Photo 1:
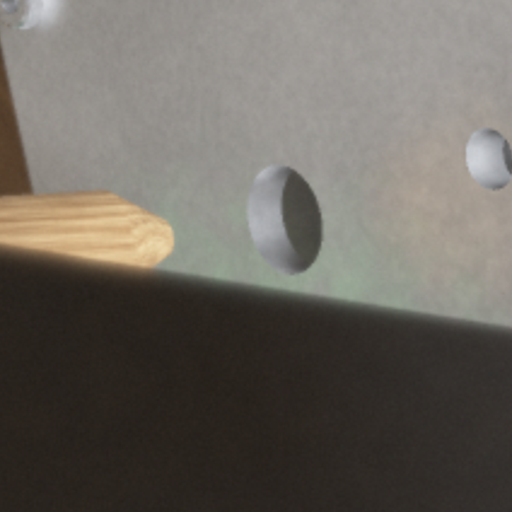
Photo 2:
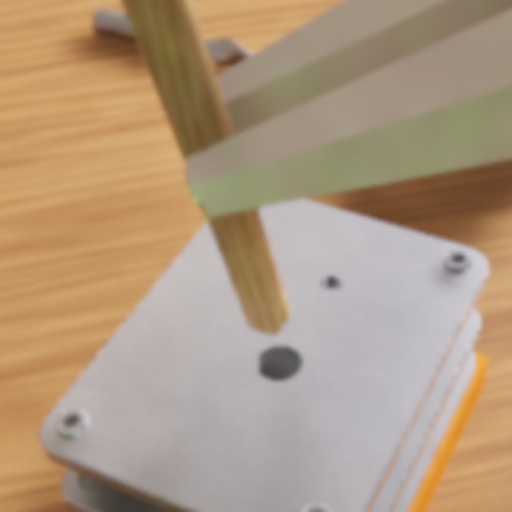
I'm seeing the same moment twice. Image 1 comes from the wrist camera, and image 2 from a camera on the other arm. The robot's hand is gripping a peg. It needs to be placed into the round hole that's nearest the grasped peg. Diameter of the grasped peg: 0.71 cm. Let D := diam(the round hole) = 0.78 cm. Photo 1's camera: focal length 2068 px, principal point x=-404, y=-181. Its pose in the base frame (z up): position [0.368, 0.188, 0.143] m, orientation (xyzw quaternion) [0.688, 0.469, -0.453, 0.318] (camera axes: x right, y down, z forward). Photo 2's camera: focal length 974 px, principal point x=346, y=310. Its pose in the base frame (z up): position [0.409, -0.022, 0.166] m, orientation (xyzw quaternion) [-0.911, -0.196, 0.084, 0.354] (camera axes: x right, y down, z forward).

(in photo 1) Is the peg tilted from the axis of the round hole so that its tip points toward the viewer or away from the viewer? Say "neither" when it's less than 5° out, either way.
Toward

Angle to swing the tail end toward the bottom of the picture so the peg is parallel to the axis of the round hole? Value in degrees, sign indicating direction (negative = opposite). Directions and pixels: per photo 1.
2

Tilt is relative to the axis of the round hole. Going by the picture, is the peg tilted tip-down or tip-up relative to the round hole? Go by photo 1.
tip-down

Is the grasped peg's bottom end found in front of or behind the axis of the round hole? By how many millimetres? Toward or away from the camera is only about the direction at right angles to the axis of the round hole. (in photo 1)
Behind, 1.0 mm
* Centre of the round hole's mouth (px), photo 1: x=284, y=219
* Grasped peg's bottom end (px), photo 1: x=164, y=237
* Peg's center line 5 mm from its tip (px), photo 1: x=99, y=242
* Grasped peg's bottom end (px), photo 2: x=273, y=328
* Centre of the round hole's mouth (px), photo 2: x=279, y=362
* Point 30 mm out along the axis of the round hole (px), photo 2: x=265, y=231
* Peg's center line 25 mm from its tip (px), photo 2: x=238, y=229
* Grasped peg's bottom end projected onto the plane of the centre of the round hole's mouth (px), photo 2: x=277, y=367
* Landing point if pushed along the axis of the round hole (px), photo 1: x=275, y=225
